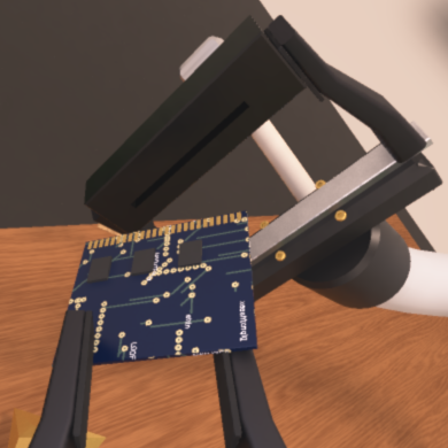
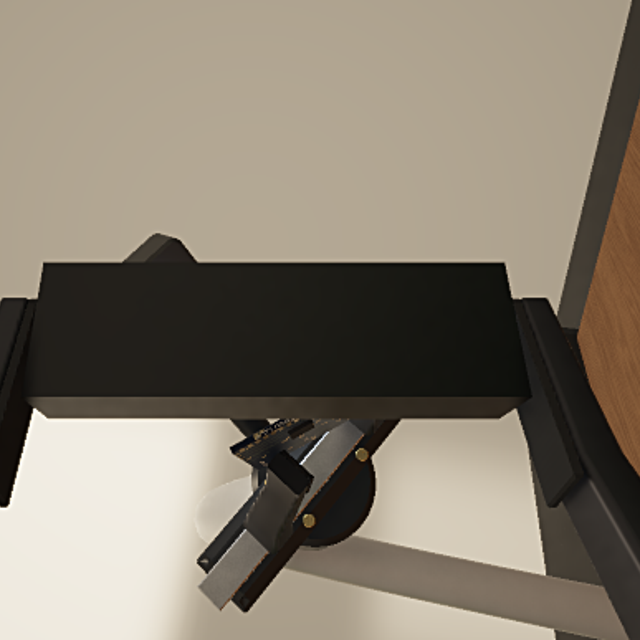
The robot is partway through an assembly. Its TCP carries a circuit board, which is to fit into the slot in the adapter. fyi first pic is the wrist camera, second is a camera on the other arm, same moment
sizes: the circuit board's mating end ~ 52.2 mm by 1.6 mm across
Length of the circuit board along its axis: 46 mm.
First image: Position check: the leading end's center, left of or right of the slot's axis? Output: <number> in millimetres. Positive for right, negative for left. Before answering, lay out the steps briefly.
Leading end at (162, 228), slot at (185, 159)
Gap along the axis ≈ 27.4 mm
Pushed straight in, it lands at (156, 179)
Its miss has a component of 31.3 px left
Scale that way ≈ 2.88 px/mm
Offset = 31.3 / 2.88 = 10.9 mm
Final answer: -10.9
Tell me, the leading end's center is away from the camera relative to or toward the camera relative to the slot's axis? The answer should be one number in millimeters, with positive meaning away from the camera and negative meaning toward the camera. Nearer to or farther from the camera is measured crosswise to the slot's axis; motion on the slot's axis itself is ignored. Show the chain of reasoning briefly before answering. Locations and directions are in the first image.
The first image: leading end at (162, 228), slot at (185, 159)
The second image: leading end at (332, 394), slot at (284, 365)
Let g be the gap along the axis, d the offset away from the first image's camera, and s the offset to the right in the first image
s ≈ -10.9 mm
In the first image it looks 18.8 mm out along the axis: 0.53 g + 0.85 d + 0.06 s = 18.8
In the second image it looks 11.7 mm across the axis (right is positive): 0.72 d - 0.69 s = 11.7
Solving: g = 27.4 mm, d = 5.8 mm
Final answer: +5.8
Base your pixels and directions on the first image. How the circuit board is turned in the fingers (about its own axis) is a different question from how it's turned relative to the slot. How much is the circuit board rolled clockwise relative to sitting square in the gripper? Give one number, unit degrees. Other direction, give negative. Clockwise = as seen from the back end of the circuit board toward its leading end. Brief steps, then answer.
Across its leading end, its midline runs from (88, 242) to (244, 212)
Square in the fingers, that would run from (81, 221) to (244, 235)
So it's rolled about 21° counterclockwise
Final answer: -21
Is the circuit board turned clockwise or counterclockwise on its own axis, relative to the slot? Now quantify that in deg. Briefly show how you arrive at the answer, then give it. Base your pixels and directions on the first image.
Across its leading end, its midline runs from (88, 242) to (244, 212)
Matched to the slot, that would run from (110, 264) to (226, 183)
So it's rolled about 27° clockwise
Final answer: clockwise, 27°
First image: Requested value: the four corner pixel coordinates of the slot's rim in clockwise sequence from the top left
(130, 204), (244, 100), (249, 106), (135, 208)
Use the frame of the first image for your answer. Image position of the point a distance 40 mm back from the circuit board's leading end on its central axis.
(149, 336)
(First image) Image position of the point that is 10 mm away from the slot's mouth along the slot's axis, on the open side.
(188, 175)
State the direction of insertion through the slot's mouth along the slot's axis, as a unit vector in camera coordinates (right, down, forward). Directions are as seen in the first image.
[-0.05, -0.70, 0.72]
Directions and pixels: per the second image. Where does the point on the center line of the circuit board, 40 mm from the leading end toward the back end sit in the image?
(336, 420)
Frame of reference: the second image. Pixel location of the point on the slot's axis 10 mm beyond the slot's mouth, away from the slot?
(281, 380)
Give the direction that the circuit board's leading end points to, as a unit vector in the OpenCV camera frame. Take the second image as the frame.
[-0.14, -0.40, -0.91]
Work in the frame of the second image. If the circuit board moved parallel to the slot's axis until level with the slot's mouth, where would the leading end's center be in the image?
(348, 356)
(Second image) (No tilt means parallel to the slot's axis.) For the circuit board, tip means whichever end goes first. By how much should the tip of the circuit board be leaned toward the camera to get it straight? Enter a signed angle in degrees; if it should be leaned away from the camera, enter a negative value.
-6°
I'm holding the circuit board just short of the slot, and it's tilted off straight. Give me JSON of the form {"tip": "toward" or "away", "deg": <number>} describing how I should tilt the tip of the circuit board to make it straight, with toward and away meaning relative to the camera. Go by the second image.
{"tip": "away", "deg": 6}
